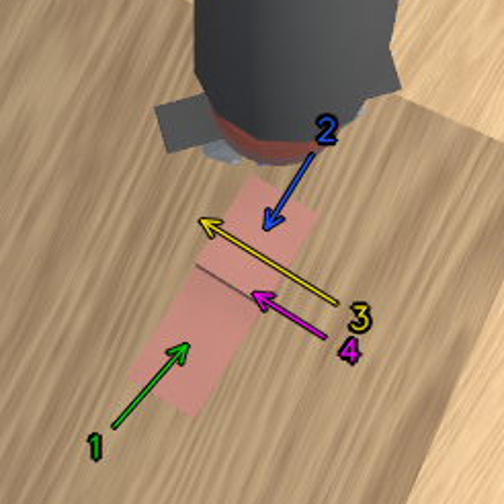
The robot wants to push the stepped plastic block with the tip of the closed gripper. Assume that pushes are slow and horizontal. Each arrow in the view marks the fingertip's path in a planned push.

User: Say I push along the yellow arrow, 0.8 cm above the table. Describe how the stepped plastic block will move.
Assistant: It slides, and turns counterclockwise by about 50° (seen from above).
